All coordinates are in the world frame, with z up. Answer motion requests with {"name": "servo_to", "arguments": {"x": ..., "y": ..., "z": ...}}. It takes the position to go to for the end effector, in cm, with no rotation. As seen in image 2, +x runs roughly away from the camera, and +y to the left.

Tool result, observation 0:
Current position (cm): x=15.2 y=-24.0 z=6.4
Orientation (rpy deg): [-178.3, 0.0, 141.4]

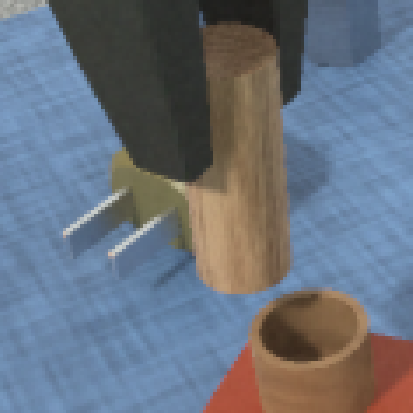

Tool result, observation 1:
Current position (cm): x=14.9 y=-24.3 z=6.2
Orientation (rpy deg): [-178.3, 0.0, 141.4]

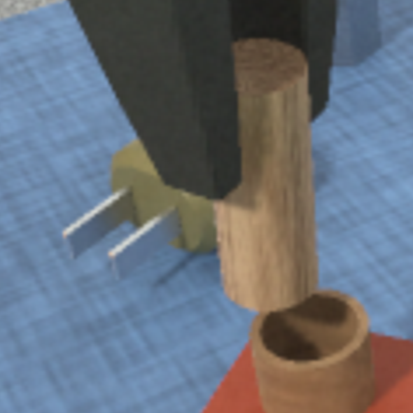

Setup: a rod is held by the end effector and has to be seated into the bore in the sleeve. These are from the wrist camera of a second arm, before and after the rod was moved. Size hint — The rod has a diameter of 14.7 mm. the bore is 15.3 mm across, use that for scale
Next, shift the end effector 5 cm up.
{"name": "servo_to", "arguments": {"x": 14.9, "y": -24.3, "z": 11.2}}
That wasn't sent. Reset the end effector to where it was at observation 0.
{"name": "servo_to", "arguments": {"x": 15.2, "y": -24.0, "z": 6.4}}
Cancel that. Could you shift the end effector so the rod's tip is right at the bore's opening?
{"name": "servo_to", "arguments": {"x": 14.5, "y": -24.8, "z": 5.5}}
